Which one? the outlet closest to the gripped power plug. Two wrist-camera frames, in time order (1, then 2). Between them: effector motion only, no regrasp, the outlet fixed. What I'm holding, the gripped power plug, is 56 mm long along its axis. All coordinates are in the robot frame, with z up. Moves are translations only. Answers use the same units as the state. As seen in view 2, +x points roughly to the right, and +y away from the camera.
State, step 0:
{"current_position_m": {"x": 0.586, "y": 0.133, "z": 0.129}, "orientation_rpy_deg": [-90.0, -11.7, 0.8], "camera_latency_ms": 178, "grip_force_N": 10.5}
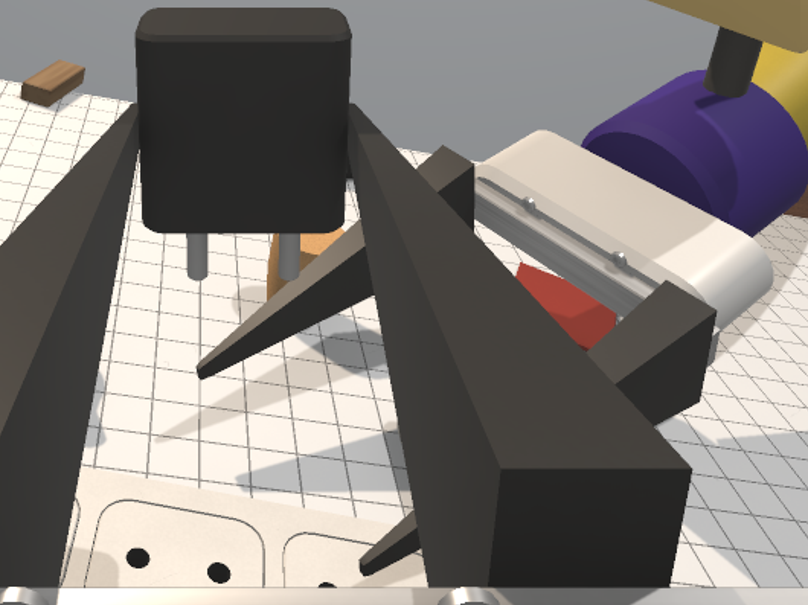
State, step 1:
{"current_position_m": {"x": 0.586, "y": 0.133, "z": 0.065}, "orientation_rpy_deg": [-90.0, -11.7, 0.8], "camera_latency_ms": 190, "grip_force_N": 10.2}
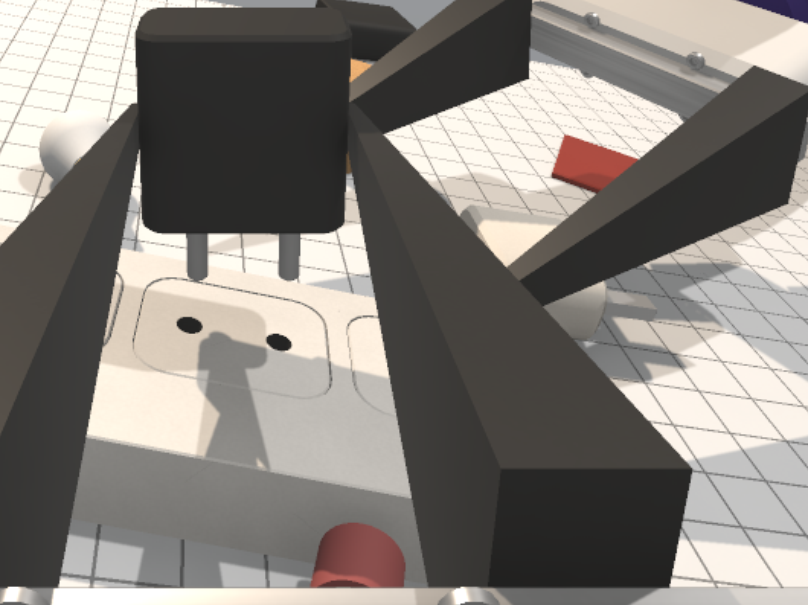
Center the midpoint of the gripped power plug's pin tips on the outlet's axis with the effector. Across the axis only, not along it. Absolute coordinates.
{"x": 0.586, "y": 0.129, "z": 0.065}

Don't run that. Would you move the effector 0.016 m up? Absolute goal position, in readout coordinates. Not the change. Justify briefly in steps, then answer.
Now at {"x": 0.586, "y": 0.133, "z": 0.065}
Move by {"x": 0.000, "y": 0.000, "z": 0.016}
x: 0.586 + 0.000 = 0.586
y: 0.133 + 0.000 = 0.133
z: 0.065 + 0.016 = 0.081
Answer: {"x": 0.586, "y": 0.133, "z": 0.081}

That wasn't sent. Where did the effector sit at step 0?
{"x": 0.586, "y": 0.133, "z": 0.129}
